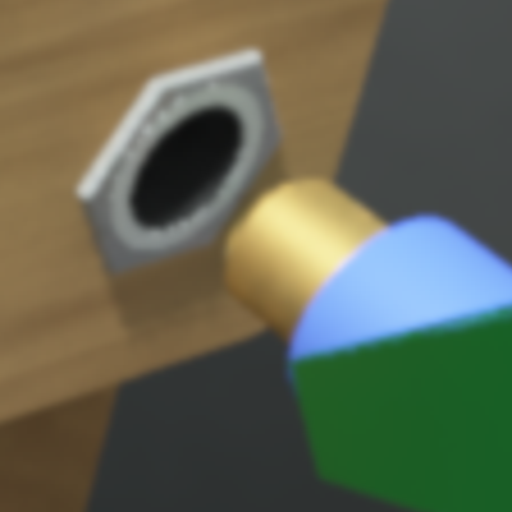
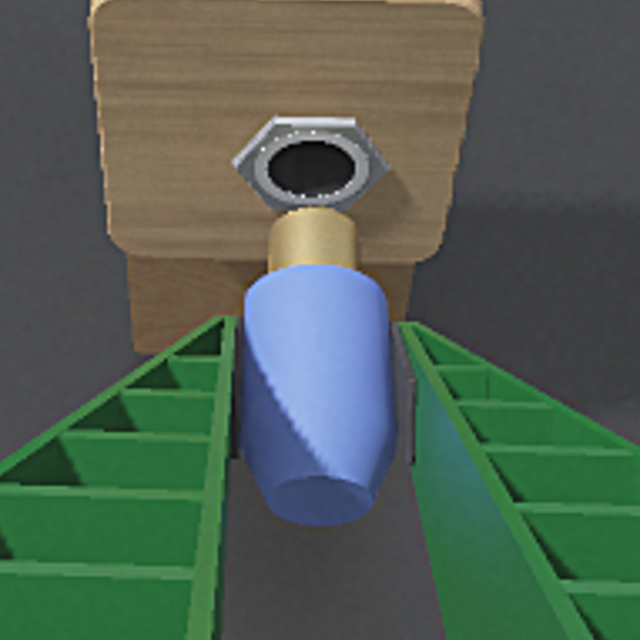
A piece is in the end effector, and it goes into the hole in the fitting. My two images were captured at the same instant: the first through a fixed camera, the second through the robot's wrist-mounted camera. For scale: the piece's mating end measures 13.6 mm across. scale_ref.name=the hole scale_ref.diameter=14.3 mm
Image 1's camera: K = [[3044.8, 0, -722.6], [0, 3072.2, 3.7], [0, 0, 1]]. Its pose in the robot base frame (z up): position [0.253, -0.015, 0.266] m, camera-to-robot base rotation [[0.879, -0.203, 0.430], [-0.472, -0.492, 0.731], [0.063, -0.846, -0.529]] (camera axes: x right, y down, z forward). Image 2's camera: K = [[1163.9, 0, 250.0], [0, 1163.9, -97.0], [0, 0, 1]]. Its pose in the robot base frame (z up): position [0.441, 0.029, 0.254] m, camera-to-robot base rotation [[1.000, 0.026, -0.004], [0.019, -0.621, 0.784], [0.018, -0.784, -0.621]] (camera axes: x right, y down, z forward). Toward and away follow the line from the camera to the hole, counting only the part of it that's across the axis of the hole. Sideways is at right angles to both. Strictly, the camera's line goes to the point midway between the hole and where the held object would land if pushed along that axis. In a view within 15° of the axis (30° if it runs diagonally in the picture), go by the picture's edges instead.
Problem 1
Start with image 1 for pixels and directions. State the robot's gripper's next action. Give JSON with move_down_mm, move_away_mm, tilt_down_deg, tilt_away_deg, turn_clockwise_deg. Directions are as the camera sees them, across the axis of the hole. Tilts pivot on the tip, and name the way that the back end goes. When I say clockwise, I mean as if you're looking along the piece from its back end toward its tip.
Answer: {"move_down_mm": 0.1, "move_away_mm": -0.1, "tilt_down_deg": 0, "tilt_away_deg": 0, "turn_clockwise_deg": 0}
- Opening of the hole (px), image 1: (187, 168)
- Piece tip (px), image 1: (267, 229)
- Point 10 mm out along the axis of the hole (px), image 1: (261, 225)
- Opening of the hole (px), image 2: (311, 169)
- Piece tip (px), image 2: (313, 225)
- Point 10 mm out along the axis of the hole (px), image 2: (312, 221)
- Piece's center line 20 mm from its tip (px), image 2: (316, 344)
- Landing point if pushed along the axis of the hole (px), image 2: (312, 169)
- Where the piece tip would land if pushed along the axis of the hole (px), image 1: (187, 168)
